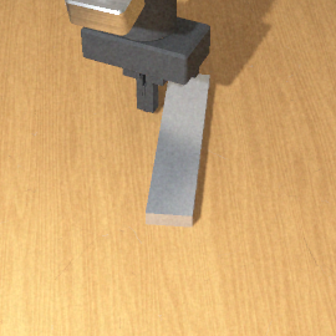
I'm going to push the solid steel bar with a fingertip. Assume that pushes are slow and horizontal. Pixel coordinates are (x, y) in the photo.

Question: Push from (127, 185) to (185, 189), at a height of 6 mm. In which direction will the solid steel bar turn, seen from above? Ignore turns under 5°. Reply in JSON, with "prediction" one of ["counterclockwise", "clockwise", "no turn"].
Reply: {"prediction": "counterclockwise"}
